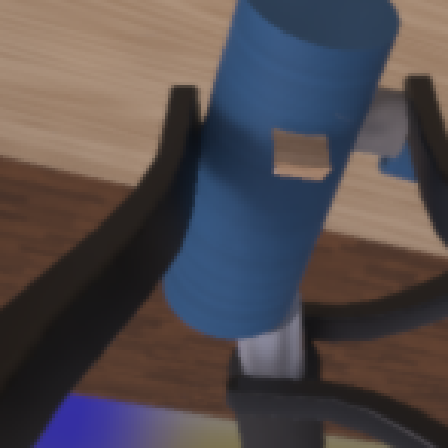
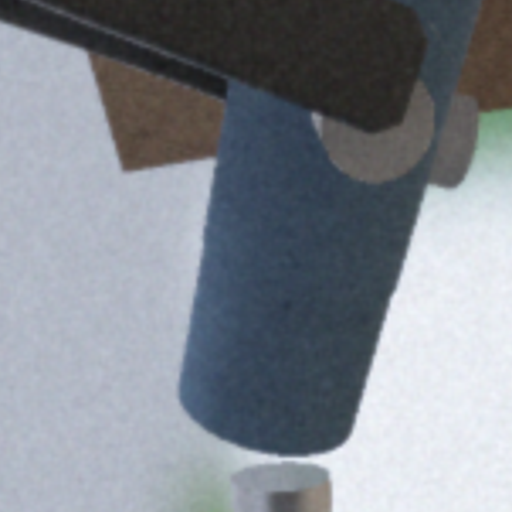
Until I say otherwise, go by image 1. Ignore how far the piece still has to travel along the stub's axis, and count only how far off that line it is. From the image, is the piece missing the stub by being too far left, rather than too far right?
Yes

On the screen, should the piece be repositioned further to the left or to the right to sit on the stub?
It should be repositioned further to the right.

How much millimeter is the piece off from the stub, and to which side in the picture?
5 mm to the left

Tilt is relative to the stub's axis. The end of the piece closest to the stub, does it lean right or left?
It leans left.

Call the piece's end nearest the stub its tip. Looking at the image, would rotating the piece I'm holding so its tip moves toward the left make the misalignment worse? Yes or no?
Yes

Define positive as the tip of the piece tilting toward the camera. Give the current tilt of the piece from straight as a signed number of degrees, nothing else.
11

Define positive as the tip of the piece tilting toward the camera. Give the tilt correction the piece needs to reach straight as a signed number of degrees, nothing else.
-11

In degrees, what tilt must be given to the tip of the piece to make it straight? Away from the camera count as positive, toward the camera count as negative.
+11°
